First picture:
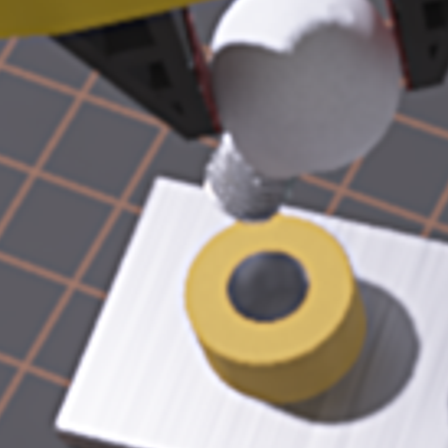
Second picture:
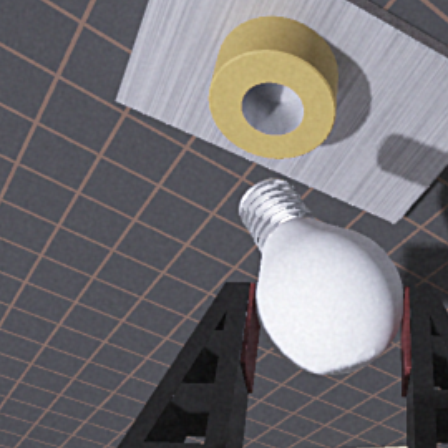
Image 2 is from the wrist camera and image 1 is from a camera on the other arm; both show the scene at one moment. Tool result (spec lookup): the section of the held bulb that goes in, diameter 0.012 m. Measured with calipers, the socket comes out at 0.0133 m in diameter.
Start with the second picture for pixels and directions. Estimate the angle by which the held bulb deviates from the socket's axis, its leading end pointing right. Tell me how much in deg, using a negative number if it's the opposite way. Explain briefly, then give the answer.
Leading end at x=266, y=201
30 mm back along its center line: x=338, y=314
If it were straight, that would be at x=248, y=327
The difference has a component of 86.9 px right
At about 5.96 px/mm, that's 86.9 / 5.96 = 14.6 mm
Its back end leans asin(14.6 / 30) = 29° that way, so its leading end points left
Answer: -29

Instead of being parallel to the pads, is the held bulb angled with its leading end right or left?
left

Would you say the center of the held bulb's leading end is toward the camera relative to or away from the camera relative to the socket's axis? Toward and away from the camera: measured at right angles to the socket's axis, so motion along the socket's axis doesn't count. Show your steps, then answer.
The second picture: leading end at x=266, y=201, socket at x=272, y=109
The first picture: leading end at x=243, y=192, socket at x=267, y=286
Let g be the gap along the axis, d the offset away from the second picture's camera, and s the offset to the right in the second picture
s ≈ 1.5 mm
In the second picture it looks 16.8 mm out along the axis: 0.6 g + 0.8 d - 0.01 s = 16.8
In the first picture it looks 13.7 mm out along the axis: 0.54 g - 0.8 d - 0.26 s = 13.7
Solving: g = 27.1 mm, d = 0.7 mm
Answer: away
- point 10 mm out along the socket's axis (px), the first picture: x=255, y=252
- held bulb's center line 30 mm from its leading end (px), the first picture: x=314, y=60
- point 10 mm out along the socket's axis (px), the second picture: x=267, y=139
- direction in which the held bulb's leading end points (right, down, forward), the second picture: [-0.47, -0.73, 0.50]
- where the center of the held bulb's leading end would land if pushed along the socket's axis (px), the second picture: x=278, y=114
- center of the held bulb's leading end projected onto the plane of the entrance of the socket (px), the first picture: x=277, y=290
